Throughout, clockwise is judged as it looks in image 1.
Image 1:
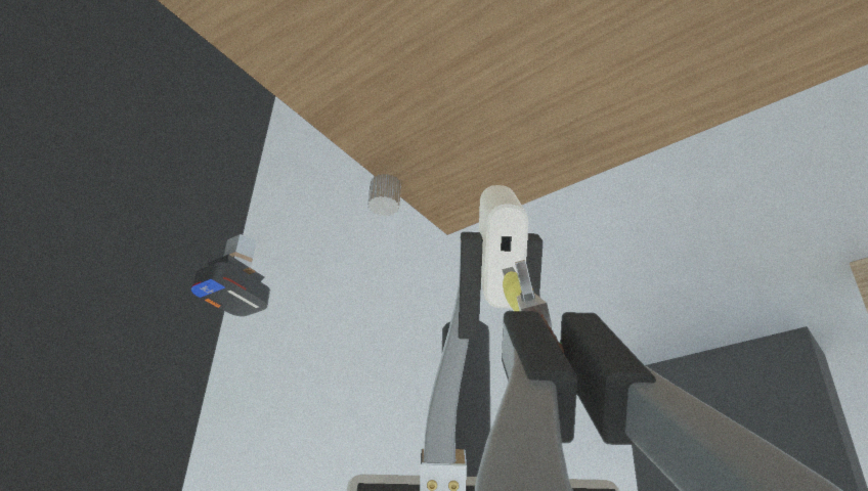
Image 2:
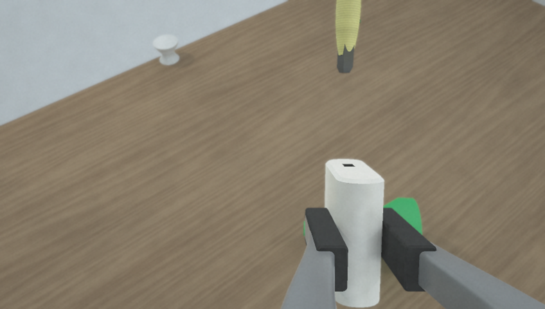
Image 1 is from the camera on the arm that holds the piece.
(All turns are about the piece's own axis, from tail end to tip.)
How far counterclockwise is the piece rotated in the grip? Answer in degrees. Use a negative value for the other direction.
+16
